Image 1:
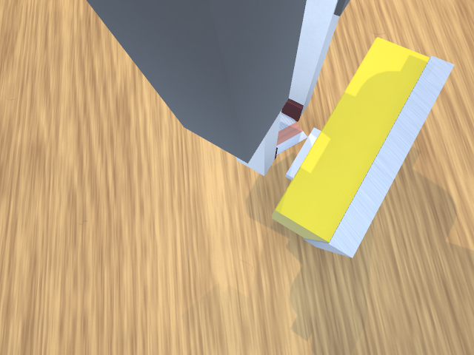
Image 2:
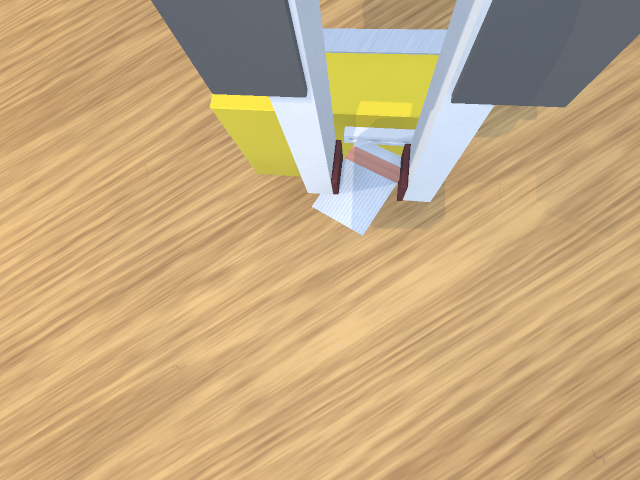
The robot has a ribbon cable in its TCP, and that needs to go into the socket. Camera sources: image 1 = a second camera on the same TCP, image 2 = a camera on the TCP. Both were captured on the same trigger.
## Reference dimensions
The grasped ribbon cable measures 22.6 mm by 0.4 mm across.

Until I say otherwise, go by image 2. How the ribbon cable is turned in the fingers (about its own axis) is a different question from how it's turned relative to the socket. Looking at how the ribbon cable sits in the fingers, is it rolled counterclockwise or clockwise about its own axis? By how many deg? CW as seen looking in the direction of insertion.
counterclockwise, 9°

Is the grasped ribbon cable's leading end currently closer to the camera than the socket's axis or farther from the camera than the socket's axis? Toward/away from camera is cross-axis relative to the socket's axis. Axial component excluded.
closer

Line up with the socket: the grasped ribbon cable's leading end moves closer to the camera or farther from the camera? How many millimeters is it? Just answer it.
farther, 3.6 mm

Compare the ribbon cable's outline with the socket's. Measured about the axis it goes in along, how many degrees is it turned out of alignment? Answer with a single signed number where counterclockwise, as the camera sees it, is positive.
+9 degrees

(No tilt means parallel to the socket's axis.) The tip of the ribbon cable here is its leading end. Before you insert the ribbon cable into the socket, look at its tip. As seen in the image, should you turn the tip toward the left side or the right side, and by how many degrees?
The left side, 27 degrees
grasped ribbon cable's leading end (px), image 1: [288, 148]
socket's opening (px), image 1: [299, 152]
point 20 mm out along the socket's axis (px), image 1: [264, 133]
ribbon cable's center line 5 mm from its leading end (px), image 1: [283, 140]
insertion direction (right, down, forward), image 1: [0.84, 0.50, -0.20]
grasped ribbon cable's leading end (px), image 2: [384, 149]
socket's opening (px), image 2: [379, 141]
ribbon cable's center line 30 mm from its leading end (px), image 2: [340, 214]
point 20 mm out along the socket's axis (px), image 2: [375, 189]
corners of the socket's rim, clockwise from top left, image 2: [348, 138], [411, 141], [410, 143], [349, 140]
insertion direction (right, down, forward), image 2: [0.12, -0.97, 0.20]
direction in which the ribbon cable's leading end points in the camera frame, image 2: [0.55, -0.83, 0.12]
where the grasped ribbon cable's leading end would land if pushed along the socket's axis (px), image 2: [385, 136]
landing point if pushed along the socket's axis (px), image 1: [298, 153]

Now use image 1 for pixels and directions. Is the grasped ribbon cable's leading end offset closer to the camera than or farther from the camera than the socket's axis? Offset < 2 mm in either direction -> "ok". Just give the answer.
closer

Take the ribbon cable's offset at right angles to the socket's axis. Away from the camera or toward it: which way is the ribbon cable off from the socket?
toward
